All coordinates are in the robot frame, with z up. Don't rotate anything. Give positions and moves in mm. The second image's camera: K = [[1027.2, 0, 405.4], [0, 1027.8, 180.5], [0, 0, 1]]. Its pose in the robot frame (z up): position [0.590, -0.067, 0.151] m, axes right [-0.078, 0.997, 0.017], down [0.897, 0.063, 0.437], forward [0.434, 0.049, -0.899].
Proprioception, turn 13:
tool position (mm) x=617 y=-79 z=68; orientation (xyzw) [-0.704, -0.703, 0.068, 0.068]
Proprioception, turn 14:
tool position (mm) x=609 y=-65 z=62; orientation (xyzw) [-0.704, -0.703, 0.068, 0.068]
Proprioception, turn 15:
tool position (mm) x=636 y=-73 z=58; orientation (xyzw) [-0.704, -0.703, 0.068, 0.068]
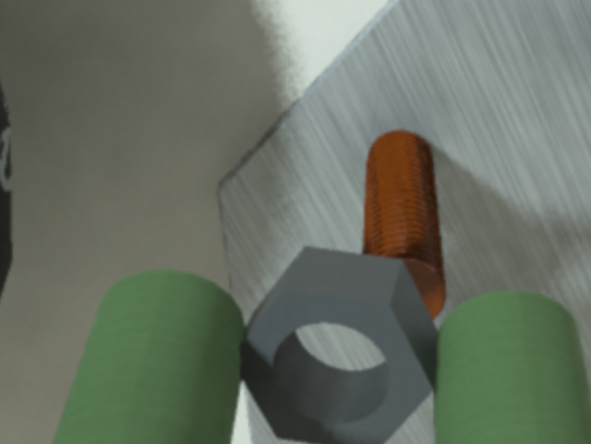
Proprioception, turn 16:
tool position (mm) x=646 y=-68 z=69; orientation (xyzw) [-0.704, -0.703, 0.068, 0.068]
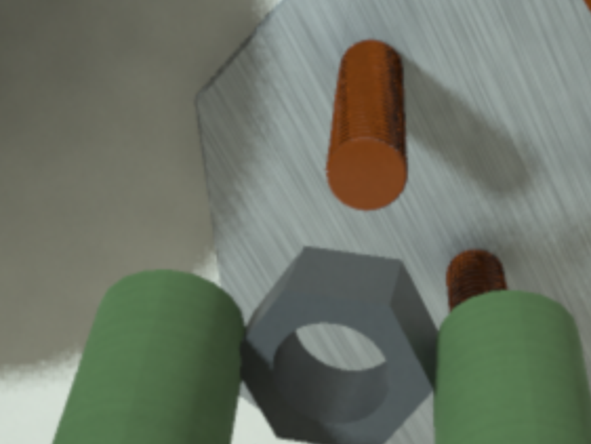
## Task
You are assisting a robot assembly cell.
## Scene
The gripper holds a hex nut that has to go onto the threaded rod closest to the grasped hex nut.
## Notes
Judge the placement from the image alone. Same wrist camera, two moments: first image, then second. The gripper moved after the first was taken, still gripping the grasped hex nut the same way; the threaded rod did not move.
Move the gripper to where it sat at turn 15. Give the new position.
x=636 y=-73 z=58
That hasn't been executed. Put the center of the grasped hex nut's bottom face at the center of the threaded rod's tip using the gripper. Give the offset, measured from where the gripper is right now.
x=-3 y=1 z=-27
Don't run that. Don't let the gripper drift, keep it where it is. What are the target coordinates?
x=646 y=-68 z=69
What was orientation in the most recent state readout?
[-0.704, -0.703, 0.068, 0.068]
